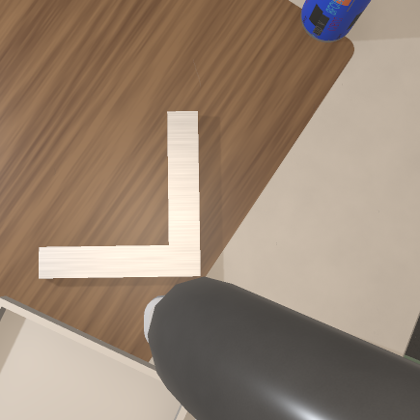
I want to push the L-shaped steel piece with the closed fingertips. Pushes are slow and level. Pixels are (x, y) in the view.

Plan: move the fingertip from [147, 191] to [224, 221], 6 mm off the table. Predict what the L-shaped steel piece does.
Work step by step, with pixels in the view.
In the view, it goes mostly right.
The center of mass is at [149, 223].
The push's line passes above the center of mass.
Pushing right, above the center of mass, turns it clockwise.
Answer: It slides, and turns clockwise by about 30° (seen from above).
